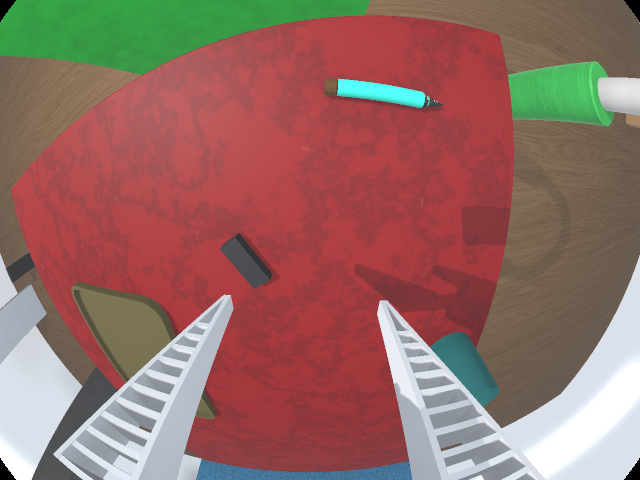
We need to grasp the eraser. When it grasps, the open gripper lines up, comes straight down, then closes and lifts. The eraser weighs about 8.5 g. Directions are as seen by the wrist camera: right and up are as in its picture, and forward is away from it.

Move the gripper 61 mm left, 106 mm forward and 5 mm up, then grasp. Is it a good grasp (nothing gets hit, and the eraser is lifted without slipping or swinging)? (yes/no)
yes
